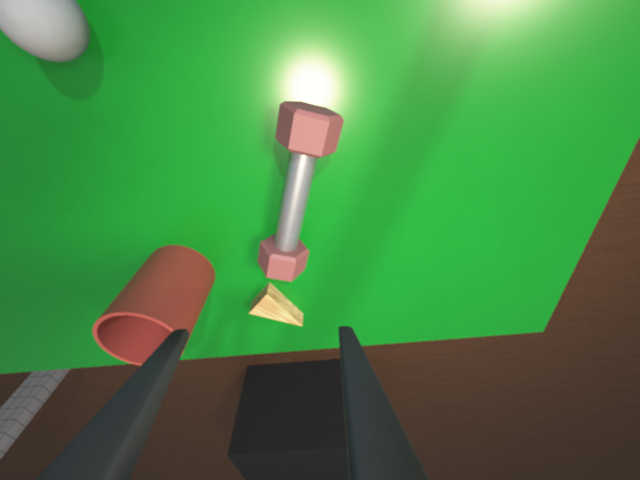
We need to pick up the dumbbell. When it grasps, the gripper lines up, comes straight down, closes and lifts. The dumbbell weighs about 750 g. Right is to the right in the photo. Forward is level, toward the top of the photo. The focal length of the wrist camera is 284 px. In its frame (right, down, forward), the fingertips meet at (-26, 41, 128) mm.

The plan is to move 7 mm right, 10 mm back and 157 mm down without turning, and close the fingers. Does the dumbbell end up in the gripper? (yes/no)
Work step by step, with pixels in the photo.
Open fingertips: (262, 200) and (335, 198)
Their height above the table: 20 mm
Way in: clear.
The fingers overlap it by 14 mm from their tips.
Width at the pads: 25 mm
Once gripped, the pads press on it about 15° from head-on.
Weight: about 750 g
Center of mass: (294, 201), 1 mm horizontally from the middle of where it's gripped
The pads can hold that.
Answer: yes

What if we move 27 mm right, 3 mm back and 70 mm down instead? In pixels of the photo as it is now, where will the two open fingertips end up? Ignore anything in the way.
(270, 248) and (372, 245)

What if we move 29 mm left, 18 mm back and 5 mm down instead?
(143, 348) and (278, 345)

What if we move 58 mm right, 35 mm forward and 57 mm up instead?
(314, 442) and (627, 436)

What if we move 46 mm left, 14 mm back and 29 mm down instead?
(131, 307) and (252, 304)
